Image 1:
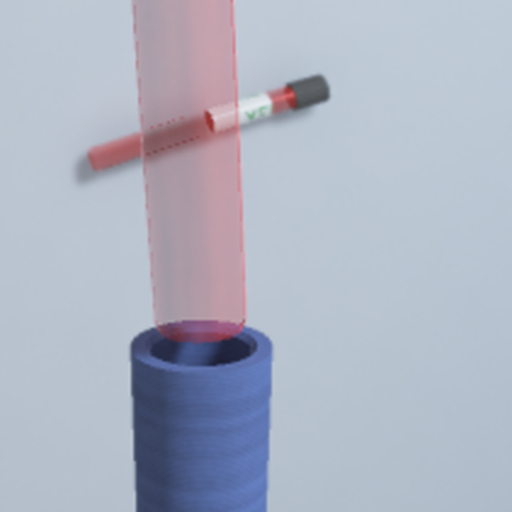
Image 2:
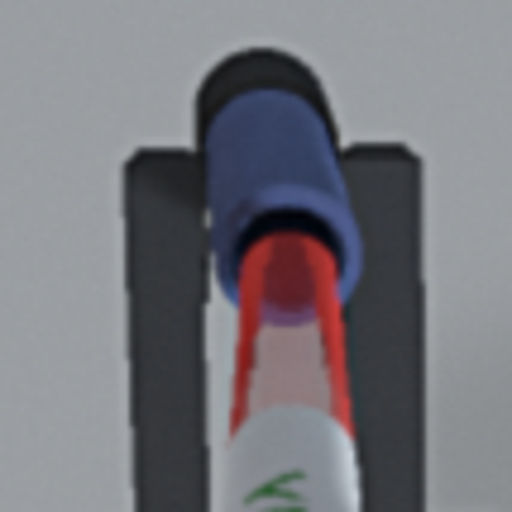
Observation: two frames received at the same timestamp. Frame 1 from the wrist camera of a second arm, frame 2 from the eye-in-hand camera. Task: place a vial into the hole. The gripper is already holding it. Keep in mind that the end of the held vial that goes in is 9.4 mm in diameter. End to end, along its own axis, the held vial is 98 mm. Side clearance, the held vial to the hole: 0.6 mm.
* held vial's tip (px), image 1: (201, 328)
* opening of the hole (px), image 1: (201, 344)
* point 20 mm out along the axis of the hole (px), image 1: (201, 155)
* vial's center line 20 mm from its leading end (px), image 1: (190, 133)
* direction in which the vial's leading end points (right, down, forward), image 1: [0.05, 0.88, 0.47]
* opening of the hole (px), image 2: (287, 257)
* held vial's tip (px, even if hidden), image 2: (288, 276)
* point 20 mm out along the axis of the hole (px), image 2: (299, 323)
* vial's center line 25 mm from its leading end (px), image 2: (289, 360)
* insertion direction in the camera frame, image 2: [-0.05, -0.35, 0.94]
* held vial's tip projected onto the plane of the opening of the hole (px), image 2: (287, 269)
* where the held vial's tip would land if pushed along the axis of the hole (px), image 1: (201, 349)
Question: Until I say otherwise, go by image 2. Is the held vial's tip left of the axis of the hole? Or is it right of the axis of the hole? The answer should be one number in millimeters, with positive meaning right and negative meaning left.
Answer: -0.2
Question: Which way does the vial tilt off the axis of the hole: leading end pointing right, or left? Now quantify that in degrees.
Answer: 3 deg right
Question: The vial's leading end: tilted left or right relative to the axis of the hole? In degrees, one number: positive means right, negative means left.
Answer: 3
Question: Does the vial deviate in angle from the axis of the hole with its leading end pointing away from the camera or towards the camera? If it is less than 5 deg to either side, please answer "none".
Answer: none
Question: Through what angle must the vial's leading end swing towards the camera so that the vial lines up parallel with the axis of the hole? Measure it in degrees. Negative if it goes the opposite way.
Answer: 2
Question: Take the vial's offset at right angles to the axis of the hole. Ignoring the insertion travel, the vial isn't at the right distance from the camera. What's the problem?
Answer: It's too far from the camera.
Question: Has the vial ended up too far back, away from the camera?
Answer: Yes
